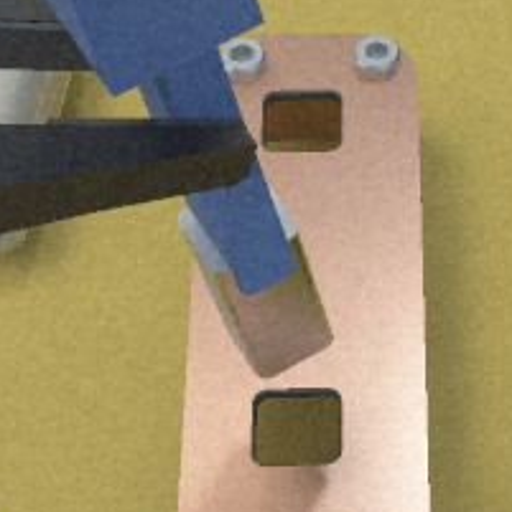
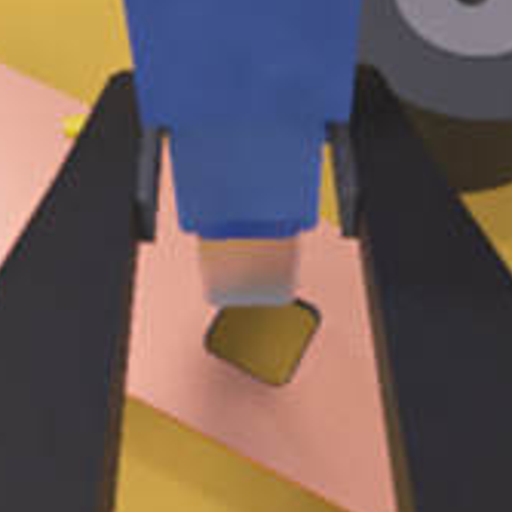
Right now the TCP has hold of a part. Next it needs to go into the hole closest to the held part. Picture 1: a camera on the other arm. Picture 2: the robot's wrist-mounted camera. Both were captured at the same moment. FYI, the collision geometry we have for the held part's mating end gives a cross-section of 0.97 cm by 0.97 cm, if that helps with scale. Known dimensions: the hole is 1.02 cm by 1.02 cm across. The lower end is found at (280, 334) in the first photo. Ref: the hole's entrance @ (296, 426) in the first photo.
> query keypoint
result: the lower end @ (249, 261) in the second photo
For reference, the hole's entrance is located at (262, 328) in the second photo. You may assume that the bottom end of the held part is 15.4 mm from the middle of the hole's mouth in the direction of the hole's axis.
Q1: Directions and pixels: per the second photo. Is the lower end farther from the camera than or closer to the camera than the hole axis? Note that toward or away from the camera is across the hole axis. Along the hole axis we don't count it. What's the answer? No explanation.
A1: Farther
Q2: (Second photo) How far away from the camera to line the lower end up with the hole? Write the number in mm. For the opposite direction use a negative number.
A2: -1
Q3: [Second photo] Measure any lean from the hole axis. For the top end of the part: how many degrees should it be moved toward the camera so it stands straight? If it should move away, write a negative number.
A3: -5°
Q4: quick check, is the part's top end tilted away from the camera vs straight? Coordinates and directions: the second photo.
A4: no
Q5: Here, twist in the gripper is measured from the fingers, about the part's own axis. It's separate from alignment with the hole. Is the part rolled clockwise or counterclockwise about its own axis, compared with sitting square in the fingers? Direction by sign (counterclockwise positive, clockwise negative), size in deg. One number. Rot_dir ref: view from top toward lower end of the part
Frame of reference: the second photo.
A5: 0
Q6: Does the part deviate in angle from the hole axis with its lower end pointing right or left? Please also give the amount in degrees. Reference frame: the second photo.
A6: Right, 3°
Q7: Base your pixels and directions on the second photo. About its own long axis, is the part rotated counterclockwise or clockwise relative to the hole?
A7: Counterclockwise
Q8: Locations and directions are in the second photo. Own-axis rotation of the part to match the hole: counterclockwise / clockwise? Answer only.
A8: Clockwise
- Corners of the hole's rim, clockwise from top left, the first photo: (255, 392), (339, 389), (338, 461), (253, 464)
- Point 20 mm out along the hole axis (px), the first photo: (275, 331)
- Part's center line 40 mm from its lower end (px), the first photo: (173, 60)
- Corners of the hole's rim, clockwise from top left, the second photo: (243, 272), (322, 312), (282, 387), (201, 345)
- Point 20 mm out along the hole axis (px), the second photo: (276, 253)
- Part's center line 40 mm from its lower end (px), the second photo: (244, 71)
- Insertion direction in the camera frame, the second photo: [-0.06, 0.50, 0.86]
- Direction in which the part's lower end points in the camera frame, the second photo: [0.01, 0.43, 0.90]
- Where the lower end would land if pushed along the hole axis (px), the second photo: (241, 318)
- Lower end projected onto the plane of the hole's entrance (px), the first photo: (296, 407)
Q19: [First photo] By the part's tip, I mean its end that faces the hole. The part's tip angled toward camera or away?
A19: toward
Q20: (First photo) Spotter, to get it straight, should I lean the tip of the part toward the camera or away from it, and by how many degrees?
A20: Away from the camera, 2°
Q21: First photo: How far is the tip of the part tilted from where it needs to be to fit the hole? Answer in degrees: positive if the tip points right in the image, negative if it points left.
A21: +6°
